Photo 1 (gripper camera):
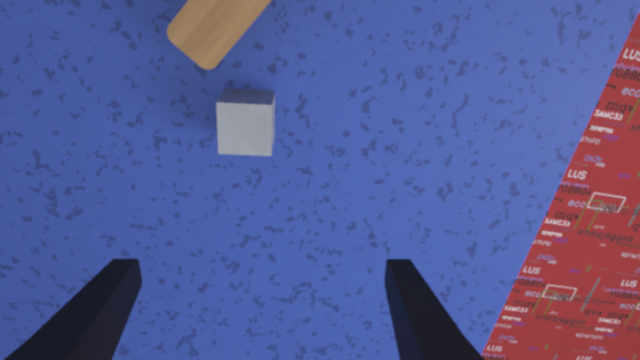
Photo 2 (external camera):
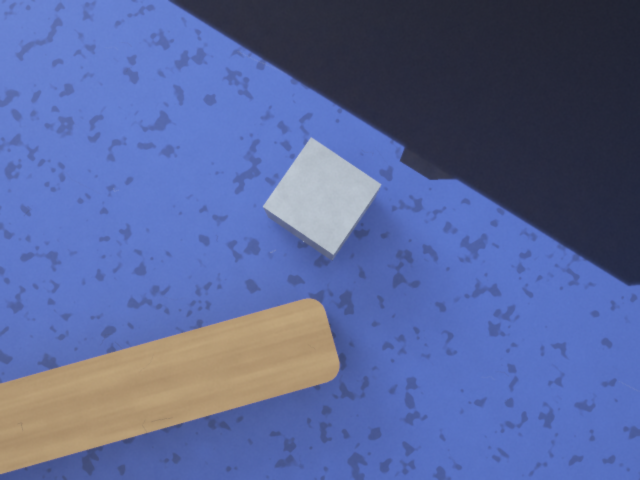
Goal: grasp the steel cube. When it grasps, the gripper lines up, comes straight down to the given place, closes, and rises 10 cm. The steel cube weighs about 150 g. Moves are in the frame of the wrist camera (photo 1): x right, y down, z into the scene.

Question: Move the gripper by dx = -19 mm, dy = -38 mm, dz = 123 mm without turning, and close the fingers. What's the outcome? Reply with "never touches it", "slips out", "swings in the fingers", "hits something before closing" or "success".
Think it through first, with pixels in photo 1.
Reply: Open fingertips: (195, 157) and (319, 158)
Their height above the table: 7 mm
Way in: clear.
Between the pads: nothing. They close 5 mm to the side of it.
Answer: never touches it

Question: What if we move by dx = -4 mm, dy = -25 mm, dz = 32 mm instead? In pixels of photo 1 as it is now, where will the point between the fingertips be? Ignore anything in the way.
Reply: (264, 182)

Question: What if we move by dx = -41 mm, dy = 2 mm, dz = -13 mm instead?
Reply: (98, 288)

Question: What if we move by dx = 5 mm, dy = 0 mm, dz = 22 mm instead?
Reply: (288, 256)

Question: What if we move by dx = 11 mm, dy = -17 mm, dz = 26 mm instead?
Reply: (306, 203)
